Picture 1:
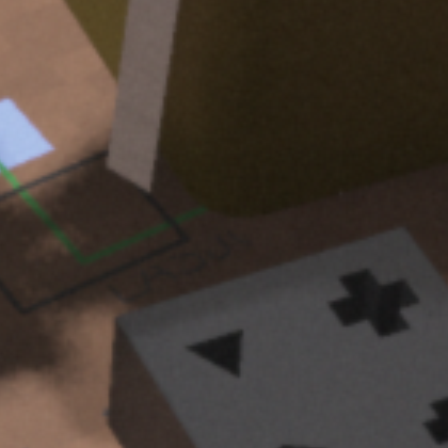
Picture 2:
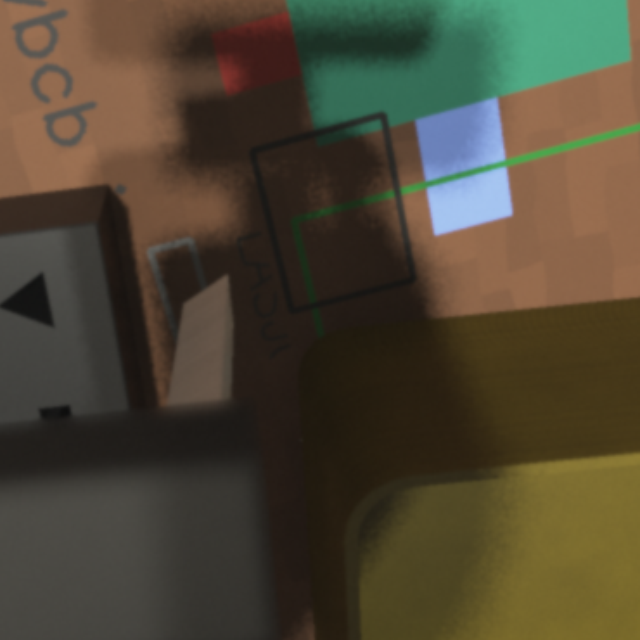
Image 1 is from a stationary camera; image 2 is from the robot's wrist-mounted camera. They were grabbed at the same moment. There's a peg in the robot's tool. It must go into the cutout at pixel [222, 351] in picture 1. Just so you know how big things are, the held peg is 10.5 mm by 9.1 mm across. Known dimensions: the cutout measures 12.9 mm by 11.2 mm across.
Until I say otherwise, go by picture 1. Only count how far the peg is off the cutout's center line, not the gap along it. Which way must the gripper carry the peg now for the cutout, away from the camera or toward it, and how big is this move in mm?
Toward the camera, 32.6 mm.

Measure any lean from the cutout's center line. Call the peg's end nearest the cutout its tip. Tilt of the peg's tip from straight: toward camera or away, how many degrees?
Away, 3°

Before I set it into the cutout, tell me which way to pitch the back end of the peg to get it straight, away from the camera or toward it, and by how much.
Away from the camera by 3°

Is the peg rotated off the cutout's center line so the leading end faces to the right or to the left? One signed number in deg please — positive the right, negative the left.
-3

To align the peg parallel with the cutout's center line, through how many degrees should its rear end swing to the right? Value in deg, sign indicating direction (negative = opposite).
-3

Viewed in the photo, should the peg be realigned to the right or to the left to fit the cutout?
Right
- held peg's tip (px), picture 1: (136, 171)
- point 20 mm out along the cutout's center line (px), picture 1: (229, 279)
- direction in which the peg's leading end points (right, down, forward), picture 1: [-0.07, 0.75, 0.66]
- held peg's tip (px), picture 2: (214, 300)
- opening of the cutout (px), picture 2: (31, 302)
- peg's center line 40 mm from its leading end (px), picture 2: (206, 401)
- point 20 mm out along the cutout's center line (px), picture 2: (15, 341)
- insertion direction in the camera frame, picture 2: [-0.02, -0.40, 0.91]
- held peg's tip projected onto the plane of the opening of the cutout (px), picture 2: (212, 275)
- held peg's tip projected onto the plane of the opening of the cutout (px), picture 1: (132, 221)

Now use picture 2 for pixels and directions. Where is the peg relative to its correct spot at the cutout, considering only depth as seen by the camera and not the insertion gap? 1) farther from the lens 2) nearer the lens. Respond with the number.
2
